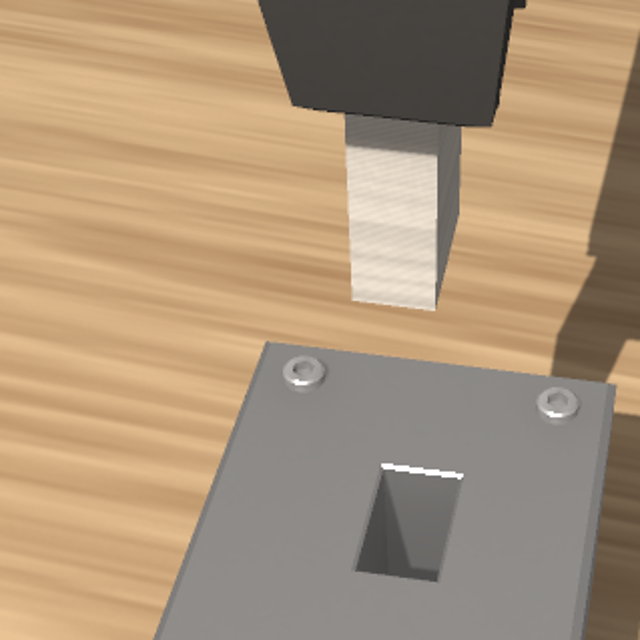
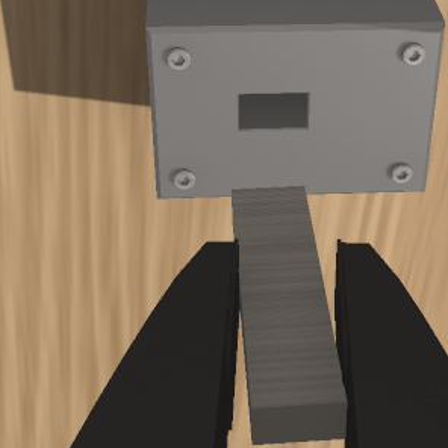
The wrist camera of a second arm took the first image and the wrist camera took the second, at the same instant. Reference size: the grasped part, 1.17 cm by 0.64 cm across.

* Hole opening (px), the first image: (409, 521)
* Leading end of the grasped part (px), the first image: (407, 256)
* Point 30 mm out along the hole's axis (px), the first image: (402, 266)
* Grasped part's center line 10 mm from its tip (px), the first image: (406, 150)
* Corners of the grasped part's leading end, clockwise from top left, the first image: (381, 205), (459, 214), (435, 311), (352, 300)
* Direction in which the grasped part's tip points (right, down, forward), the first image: [-0.04, 0.64, 0.77]
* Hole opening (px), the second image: (273, 112)
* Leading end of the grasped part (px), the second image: (268, 204)
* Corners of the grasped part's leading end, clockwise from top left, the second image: (231, 189), (304, 185), (303, 218), (232, 222)
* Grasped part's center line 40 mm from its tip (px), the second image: (292, 378)
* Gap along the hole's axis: 28.8 mm
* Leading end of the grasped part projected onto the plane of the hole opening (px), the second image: (258, 113)
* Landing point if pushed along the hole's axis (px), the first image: (413, 499)
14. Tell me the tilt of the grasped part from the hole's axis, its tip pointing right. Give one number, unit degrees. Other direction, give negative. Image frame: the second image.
-1
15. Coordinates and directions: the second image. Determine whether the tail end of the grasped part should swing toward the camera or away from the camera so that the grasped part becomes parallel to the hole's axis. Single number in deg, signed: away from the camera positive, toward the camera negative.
1
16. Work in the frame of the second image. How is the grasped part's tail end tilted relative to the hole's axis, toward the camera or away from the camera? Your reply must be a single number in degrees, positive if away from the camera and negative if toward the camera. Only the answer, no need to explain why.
-1
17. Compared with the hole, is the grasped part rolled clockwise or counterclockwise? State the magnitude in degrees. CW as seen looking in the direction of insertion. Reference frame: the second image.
Counterclockwise, 1 deg
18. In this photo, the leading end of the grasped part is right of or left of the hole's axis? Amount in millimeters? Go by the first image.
Right, 0.4 mm
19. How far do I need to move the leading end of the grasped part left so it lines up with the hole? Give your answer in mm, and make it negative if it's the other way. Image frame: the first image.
0.4
